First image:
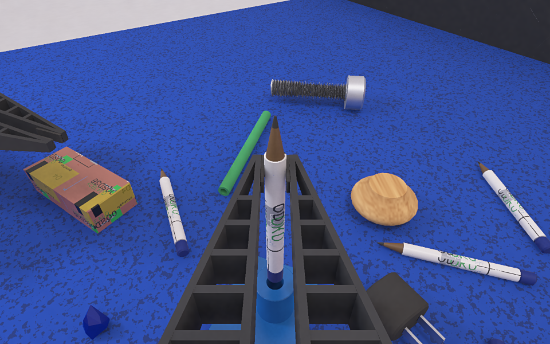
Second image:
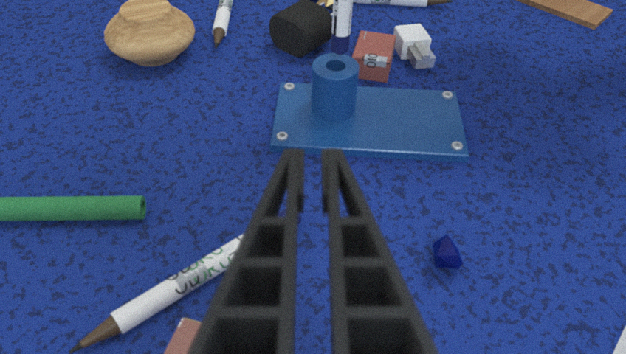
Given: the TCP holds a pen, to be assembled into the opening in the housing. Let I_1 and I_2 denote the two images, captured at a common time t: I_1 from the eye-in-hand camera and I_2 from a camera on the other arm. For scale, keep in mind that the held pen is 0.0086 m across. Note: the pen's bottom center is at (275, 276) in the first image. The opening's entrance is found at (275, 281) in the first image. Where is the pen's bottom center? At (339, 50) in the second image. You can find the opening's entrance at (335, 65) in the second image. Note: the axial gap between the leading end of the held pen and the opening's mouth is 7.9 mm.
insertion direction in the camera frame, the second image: [-0.02, 0.71, 0.70]
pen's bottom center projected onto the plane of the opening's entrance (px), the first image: (275, 284)
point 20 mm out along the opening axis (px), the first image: (275, 260)
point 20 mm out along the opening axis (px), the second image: (337, 28)
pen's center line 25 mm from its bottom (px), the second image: (342, 2)

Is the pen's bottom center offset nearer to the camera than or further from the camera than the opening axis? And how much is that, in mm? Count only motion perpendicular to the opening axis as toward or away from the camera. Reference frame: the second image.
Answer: further, 0.6 mm
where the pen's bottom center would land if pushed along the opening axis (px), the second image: (338, 64)
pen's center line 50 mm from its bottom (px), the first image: (275, 214)

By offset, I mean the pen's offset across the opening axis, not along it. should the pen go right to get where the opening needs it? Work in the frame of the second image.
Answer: no

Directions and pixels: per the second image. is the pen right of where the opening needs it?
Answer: yes

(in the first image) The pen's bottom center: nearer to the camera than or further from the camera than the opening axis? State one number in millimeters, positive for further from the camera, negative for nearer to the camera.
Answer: -1.7

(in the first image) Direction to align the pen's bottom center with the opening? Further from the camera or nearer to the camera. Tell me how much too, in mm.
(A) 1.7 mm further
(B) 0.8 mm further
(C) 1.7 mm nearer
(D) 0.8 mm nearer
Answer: A
